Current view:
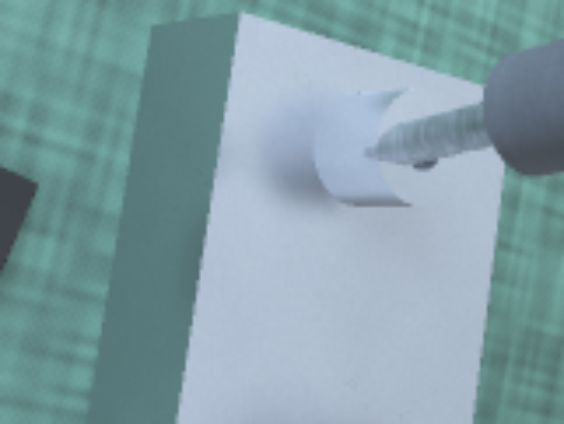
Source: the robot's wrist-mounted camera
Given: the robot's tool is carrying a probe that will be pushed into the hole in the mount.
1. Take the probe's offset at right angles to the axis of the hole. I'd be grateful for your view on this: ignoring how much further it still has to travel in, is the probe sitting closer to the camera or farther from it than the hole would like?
closer

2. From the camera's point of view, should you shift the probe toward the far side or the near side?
The far side

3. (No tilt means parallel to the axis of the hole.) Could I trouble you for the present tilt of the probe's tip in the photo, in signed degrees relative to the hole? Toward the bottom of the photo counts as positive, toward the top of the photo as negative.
+7.7°

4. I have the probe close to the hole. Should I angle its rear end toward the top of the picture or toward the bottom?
Bottom
